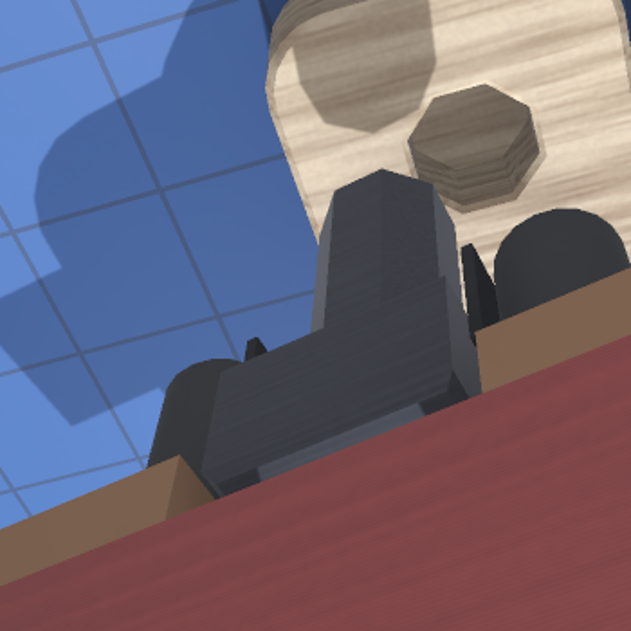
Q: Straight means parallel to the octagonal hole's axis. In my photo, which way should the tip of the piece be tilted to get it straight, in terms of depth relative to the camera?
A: Toward the camera
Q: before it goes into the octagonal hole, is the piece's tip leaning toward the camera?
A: no
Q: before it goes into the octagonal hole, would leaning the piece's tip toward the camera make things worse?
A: no
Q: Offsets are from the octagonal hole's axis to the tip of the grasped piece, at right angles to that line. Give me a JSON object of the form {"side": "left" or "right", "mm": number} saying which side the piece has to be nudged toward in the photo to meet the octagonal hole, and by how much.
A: {"side": "right", "mm": 12.1}
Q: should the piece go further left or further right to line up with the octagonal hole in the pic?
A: further right
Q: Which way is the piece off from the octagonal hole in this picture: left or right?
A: left
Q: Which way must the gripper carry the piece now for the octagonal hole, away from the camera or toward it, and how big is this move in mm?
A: Toward the camera, 3.6 mm.
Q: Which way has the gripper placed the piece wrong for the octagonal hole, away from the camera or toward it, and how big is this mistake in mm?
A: Away from the camera, 3.6 mm.
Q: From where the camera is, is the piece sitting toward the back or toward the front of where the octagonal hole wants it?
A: back
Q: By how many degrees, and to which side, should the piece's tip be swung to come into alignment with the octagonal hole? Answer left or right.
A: 2.2 degrees, left
